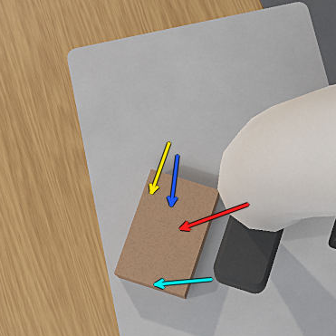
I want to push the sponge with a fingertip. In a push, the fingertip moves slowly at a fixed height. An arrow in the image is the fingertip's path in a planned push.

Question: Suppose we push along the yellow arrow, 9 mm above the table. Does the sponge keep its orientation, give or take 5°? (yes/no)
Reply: no

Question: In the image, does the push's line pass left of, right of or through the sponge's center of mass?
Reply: Left of it

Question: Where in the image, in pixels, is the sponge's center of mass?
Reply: [168, 234]

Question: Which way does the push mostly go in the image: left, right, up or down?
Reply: down
